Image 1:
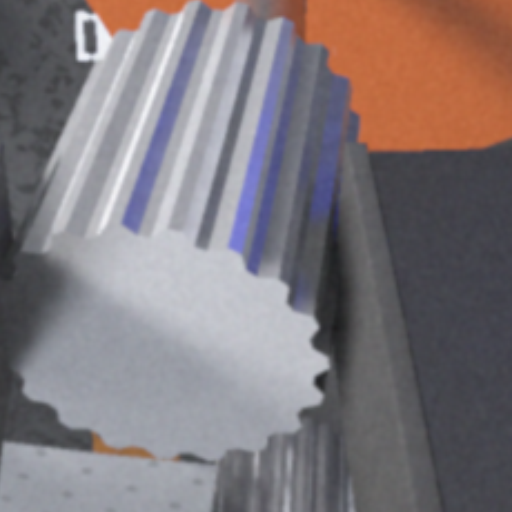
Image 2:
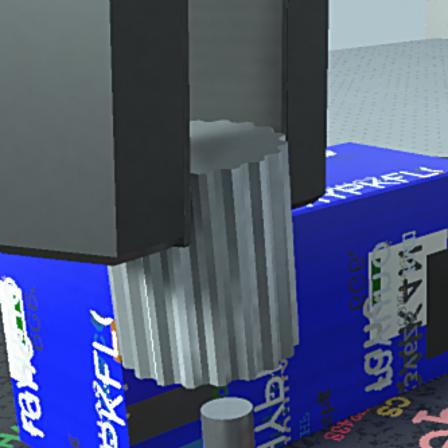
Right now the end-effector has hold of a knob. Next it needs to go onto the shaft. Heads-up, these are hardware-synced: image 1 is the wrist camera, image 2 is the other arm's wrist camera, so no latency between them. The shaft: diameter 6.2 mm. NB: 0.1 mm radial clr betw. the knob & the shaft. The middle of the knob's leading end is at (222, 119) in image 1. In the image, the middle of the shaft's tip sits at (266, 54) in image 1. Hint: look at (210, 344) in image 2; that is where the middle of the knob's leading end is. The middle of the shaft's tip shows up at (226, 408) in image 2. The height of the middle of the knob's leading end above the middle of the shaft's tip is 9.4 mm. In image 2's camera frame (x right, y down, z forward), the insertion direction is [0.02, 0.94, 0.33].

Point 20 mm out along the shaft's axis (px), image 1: (252, 213)
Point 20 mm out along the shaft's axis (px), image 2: (216, 249)
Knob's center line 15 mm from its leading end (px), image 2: (198, 222)
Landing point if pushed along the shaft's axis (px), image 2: (215, 418)
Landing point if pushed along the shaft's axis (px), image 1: (231, 52)

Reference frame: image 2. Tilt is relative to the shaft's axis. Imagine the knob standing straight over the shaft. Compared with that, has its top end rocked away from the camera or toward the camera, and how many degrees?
Toward the camera, 5 degrees.

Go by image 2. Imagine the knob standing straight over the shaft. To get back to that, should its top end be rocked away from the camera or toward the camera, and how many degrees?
Away from the camera, 5 degrees.

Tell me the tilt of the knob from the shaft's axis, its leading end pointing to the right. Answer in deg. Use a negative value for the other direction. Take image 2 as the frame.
1

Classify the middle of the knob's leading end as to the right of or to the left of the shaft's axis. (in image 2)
Left

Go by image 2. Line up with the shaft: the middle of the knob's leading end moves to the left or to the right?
Right

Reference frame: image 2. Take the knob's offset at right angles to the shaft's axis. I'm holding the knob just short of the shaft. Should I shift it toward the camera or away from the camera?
I should shift it away from the camera.

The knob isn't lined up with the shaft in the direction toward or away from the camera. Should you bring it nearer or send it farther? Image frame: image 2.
Farther

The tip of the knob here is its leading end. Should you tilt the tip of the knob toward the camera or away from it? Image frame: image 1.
away
